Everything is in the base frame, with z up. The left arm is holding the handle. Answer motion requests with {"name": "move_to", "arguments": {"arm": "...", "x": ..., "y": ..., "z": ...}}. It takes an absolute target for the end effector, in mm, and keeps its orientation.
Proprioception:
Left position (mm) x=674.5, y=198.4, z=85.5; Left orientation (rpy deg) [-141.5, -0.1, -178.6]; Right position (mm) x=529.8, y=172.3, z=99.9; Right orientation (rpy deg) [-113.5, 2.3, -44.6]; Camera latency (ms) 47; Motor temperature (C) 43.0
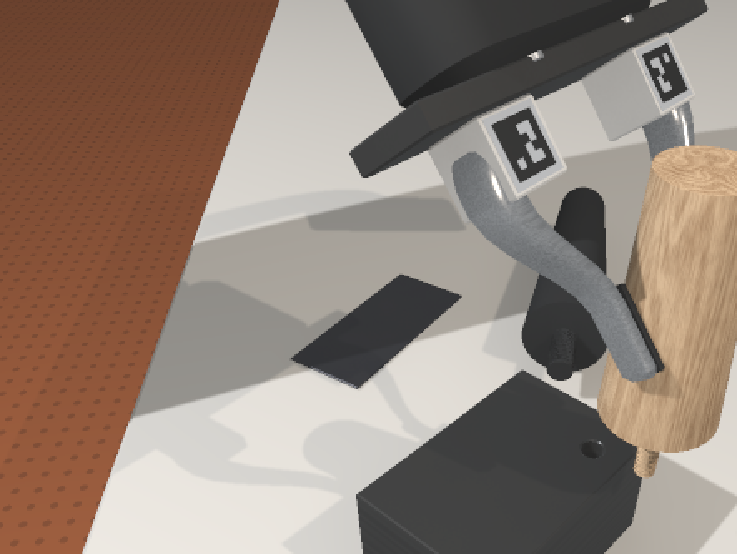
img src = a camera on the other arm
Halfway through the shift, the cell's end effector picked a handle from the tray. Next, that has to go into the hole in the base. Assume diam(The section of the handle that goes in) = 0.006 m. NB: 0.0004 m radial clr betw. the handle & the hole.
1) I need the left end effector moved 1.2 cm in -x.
{"name": "move_to", "arguments": {"arm": "left", "x": 662.5, "y": 198.4, "z": 85.5}}
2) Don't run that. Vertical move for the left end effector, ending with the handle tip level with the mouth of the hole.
{"name": "move_to", "arguments": {"arm": "left", "x": 674.5, "y": 198.4, "z": 83.3}}
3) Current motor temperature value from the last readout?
43.0 C
